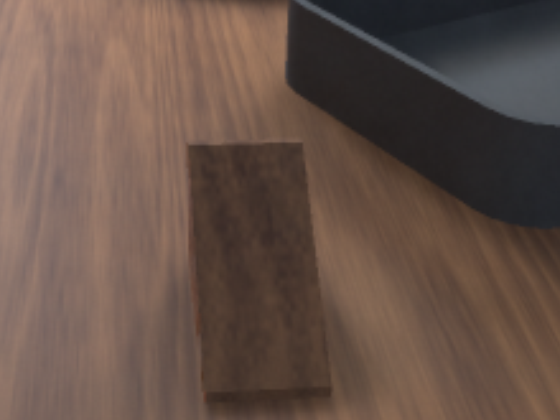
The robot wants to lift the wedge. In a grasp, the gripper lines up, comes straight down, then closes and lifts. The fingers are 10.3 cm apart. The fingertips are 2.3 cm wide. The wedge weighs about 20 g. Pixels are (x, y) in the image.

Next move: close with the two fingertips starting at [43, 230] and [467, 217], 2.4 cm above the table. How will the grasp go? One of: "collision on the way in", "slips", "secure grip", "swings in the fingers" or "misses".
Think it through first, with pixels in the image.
Way in: clear.
The fingers overlap it by 0.8 cm from their tips.
Width at the pads: 2.8 cm
Once gripped, the pads press on it head-on.
Weight: about 20 g
Center of mass: [251, 263], 0.5 cm horizontally from the middle of where it's gripped
The pads can hold that.
Answer: secure grip
